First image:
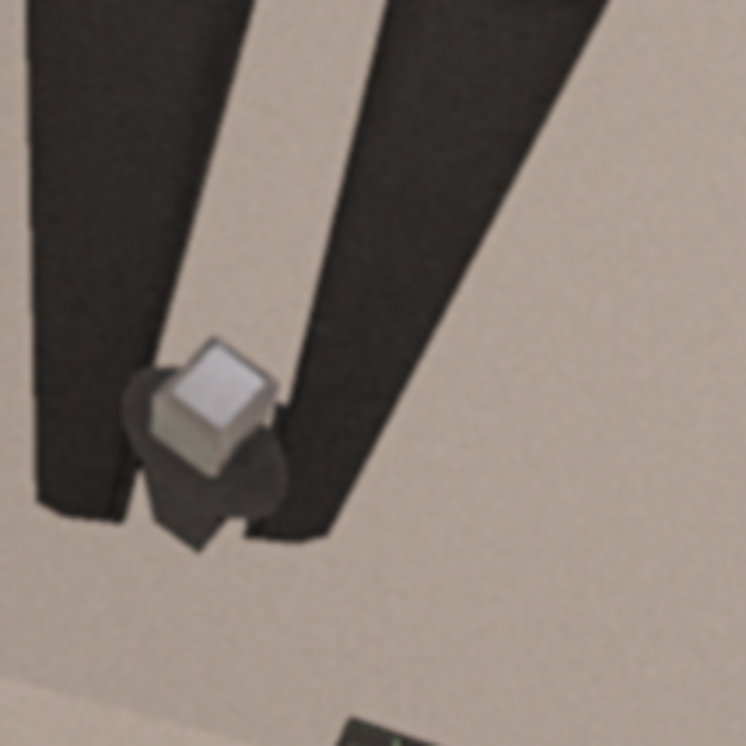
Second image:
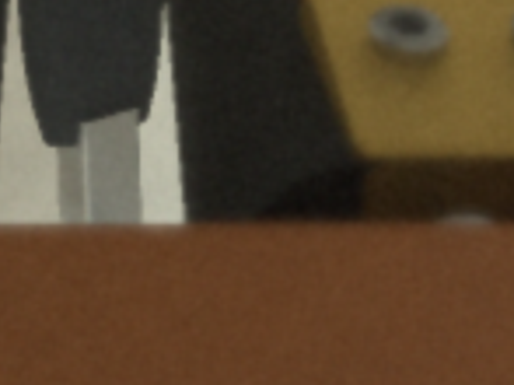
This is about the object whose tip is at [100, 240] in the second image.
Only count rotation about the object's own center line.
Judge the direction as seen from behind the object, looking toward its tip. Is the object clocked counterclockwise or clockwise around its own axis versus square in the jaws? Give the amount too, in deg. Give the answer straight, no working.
28 degrees counterclockwise

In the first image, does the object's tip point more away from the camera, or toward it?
toward

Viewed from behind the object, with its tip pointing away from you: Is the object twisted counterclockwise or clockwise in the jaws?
counterclockwise
